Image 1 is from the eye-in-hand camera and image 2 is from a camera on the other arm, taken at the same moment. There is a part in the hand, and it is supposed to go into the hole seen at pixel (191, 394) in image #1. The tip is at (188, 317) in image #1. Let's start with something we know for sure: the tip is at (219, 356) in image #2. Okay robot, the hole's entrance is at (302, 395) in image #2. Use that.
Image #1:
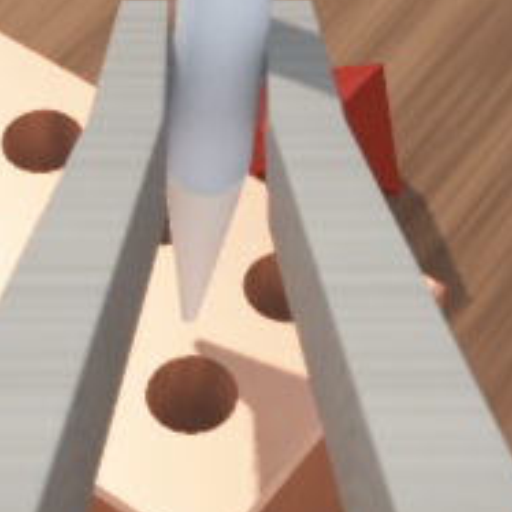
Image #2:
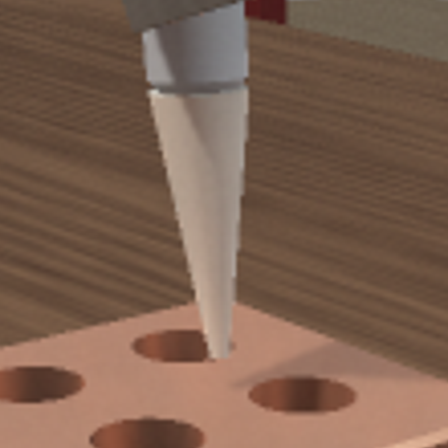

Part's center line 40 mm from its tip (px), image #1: (220, 39)
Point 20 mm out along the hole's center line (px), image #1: (189, 280)
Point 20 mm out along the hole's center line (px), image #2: (304, 174)
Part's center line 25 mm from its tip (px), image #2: (197, 68)
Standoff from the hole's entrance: 3 mm
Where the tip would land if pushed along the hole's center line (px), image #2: (220, 388)
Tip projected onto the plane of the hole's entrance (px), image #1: (189, 334)

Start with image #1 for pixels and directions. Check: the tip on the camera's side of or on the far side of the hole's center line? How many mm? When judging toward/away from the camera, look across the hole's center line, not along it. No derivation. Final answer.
Far side, 8 mm

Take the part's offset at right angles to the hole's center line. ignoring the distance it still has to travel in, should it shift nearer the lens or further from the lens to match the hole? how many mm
nearer the lens, 8 mm

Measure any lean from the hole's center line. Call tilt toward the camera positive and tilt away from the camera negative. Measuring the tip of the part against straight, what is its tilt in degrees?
+5°

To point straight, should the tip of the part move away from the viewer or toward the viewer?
away

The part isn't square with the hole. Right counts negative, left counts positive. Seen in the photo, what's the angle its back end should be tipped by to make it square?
5°

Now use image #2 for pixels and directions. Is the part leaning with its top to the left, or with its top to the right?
Top to the left
